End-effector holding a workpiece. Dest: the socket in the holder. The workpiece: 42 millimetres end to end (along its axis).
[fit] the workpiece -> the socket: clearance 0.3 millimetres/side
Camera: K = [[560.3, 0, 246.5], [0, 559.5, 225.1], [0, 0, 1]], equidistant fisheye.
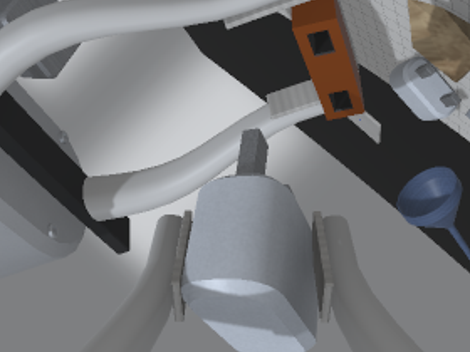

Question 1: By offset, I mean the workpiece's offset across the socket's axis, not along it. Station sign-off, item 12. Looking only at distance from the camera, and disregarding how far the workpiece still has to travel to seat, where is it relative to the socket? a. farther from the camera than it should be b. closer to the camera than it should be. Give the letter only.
a
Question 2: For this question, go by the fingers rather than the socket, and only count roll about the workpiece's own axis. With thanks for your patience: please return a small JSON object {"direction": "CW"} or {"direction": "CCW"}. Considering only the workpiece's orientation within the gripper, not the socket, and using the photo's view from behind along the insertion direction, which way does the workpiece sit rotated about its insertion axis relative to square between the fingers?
{"direction": "CCW"}
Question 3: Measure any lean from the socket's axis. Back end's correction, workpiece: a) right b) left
a
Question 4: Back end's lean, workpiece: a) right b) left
b
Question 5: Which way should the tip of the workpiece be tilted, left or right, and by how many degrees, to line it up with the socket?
Left, 5.2 degrees
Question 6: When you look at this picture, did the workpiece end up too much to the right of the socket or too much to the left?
left
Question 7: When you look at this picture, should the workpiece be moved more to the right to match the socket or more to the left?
right
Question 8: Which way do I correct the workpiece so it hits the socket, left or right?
right
